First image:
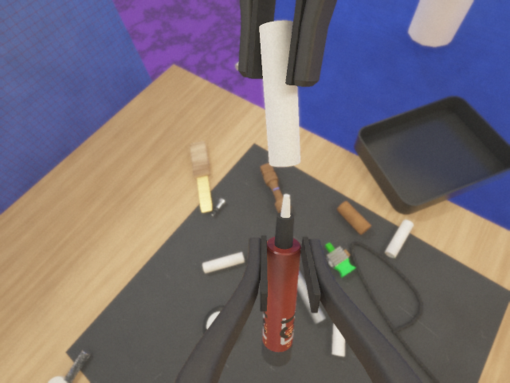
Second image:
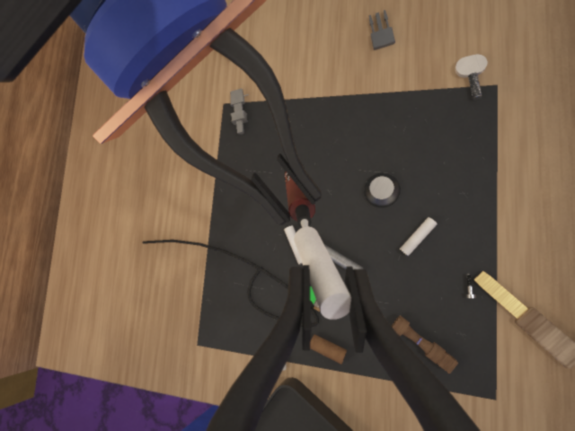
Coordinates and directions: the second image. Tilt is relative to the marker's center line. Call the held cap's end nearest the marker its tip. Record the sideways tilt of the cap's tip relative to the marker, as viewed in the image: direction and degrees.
Left, 8°
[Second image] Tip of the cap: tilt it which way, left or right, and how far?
8° to the right
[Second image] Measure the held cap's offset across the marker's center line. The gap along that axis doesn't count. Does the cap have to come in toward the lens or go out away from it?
out
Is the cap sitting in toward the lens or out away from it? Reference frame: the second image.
in
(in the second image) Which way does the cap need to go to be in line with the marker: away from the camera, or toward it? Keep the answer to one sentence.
It needs to go away from the camera.
